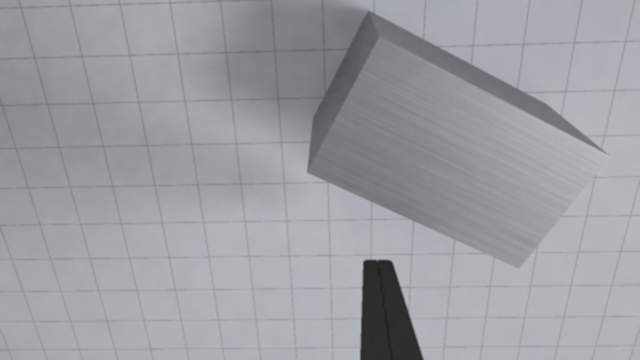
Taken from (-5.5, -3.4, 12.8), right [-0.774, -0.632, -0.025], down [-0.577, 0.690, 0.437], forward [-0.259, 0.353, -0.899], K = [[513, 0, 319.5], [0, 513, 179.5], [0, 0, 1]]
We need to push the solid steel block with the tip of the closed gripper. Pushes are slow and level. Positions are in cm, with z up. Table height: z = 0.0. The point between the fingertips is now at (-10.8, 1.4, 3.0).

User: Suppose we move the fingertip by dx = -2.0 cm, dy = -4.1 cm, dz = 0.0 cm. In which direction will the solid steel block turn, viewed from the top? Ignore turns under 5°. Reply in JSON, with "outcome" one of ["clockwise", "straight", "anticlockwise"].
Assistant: {"outcome": "anticlockwise"}

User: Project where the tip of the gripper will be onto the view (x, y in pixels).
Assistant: (577, 197)

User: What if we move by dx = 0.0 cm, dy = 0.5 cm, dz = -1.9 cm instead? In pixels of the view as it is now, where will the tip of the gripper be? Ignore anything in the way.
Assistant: (357, 239)
